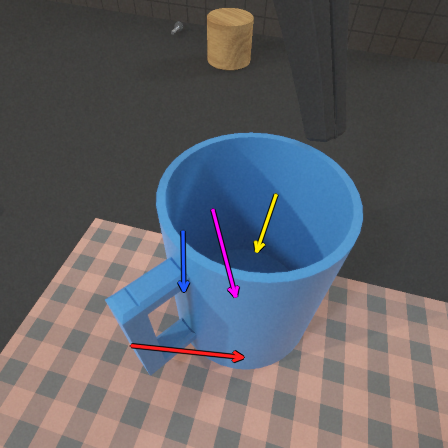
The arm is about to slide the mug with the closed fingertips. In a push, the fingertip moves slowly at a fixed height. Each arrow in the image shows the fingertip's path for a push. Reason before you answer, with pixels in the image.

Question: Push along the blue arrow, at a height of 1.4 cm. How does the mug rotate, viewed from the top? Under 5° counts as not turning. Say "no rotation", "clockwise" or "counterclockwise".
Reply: Center of mass: (239, 272)
Path: (183, 231) to (183, 290)
Looking along the push, its line passes 3.1 cm right of the center of mass.
Pushing on the right turns it counterclockwise.
Answer: counterclockwise
